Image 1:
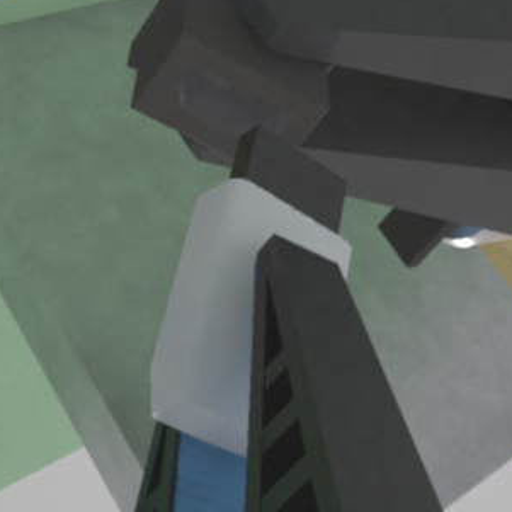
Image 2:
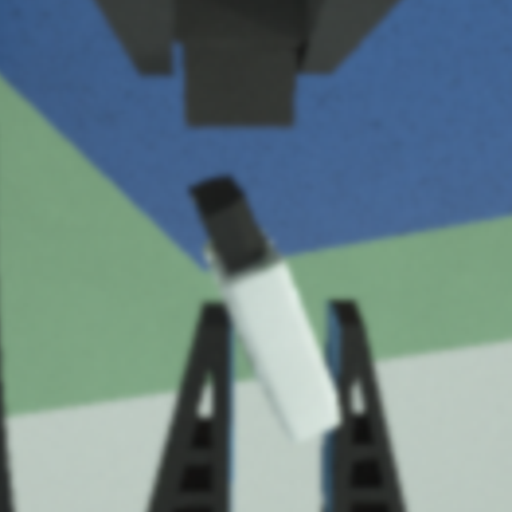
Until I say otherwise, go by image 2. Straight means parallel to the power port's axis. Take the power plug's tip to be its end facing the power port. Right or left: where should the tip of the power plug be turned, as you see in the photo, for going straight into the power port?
right
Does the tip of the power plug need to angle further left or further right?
Further right
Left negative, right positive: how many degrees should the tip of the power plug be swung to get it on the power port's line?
21°
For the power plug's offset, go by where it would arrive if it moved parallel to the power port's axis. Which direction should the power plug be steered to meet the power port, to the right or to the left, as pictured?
It should be steered to the right.
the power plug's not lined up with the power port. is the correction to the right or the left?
to the right
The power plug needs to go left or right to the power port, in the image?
Right
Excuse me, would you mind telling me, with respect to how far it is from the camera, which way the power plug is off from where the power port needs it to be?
Too near the camera
